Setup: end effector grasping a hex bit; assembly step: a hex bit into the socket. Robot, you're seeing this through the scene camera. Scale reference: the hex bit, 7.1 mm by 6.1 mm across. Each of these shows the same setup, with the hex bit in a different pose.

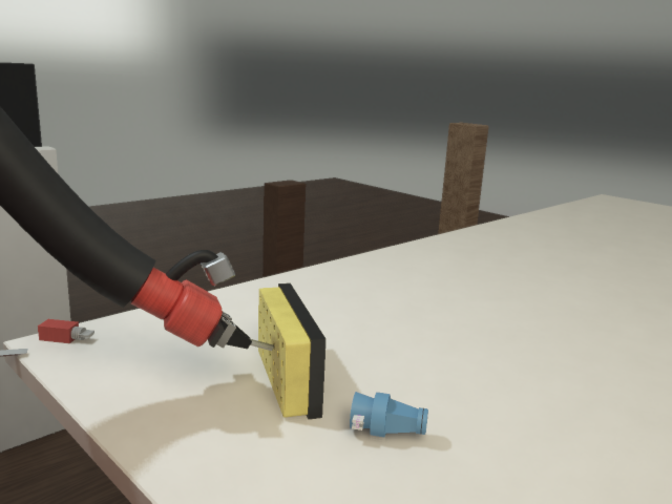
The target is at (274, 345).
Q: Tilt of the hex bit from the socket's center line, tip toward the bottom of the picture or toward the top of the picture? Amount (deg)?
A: down, 18.8°
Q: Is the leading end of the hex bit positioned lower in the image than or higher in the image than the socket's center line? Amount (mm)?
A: lower, 2.8 mm
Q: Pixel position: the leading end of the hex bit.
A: (272, 348)
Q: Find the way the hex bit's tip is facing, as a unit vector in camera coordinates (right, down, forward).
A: [0.90, 0.30, 0.32]

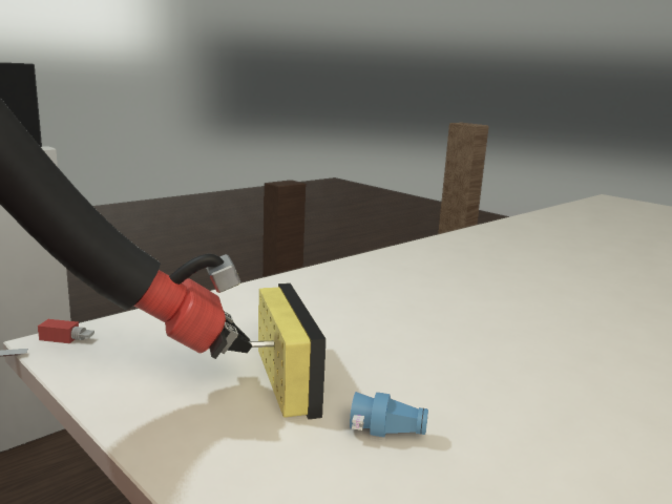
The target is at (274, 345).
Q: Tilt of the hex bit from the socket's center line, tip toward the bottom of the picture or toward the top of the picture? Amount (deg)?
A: down, 2.1°
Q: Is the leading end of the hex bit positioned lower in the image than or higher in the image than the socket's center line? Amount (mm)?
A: higher, 2.1 mm
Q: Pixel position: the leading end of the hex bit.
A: (273, 343)
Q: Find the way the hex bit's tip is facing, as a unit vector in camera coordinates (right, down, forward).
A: [0.95, 0.00, 0.31]

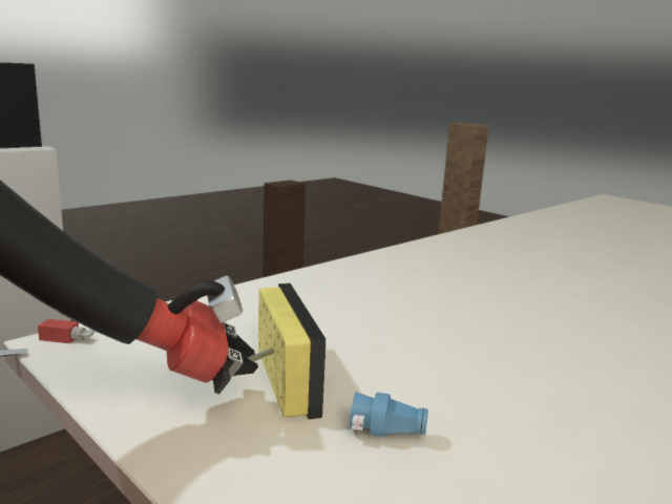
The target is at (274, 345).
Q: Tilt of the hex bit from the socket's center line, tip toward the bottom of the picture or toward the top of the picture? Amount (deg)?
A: up, 14.0°
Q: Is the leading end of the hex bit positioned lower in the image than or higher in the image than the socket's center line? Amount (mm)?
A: lower, 5.1 mm
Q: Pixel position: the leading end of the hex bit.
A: (272, 350)
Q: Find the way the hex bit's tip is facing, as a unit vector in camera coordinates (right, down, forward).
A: [0.65, -0.19, 0.74]

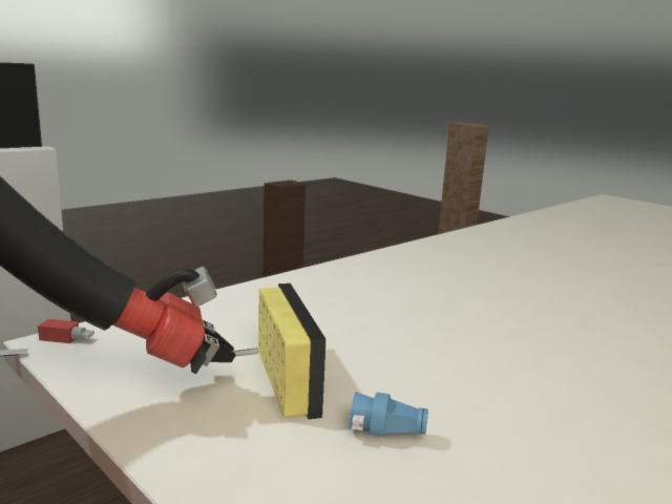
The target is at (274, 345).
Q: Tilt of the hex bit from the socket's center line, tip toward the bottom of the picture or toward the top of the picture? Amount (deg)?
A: up, 2.3°
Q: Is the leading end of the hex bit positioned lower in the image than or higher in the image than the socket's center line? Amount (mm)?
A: lower, 4.2 mm
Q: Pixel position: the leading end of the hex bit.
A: (258, 350)
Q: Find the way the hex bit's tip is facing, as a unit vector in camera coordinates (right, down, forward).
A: [0.99, -0.11, 0.11]

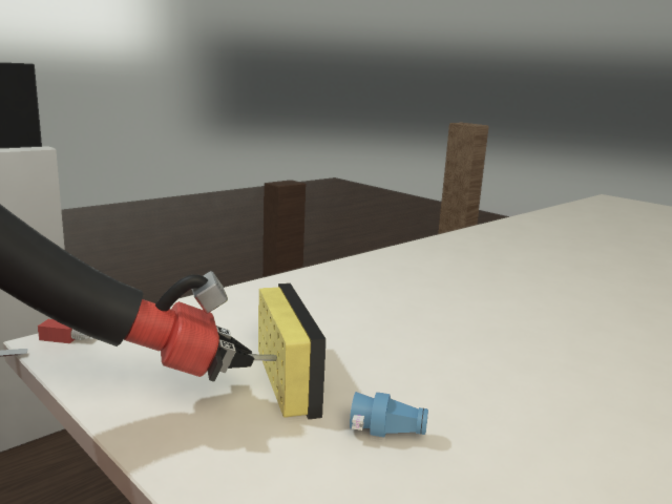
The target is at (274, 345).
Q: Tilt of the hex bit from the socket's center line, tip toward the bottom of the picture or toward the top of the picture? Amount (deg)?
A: down, 6.4°
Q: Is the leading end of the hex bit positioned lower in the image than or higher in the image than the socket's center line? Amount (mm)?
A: lower, 13.8 mm
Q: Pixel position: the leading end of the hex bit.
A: (276, 357)
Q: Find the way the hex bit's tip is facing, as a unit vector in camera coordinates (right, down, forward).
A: [0.91, 0.10, 0.41]
